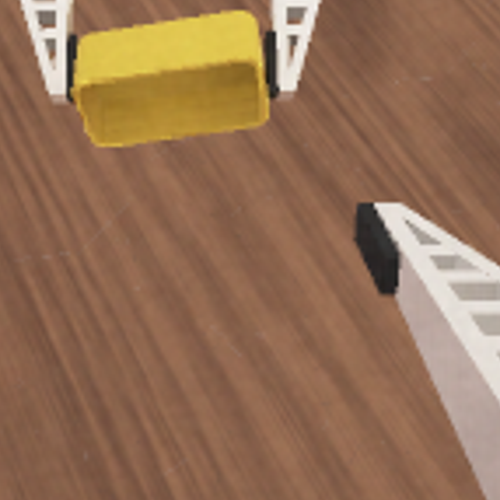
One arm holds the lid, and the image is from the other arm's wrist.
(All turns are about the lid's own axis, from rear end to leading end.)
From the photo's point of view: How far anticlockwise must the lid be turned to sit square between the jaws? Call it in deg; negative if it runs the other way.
-10

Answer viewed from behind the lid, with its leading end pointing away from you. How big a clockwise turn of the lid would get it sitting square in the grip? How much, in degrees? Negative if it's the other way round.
-10

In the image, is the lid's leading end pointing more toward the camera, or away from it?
toward

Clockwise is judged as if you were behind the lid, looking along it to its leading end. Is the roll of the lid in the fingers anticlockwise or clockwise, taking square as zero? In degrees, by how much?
clockwise, 10°

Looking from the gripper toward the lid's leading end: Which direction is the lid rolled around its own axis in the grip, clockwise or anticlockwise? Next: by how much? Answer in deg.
clockwise, 10°
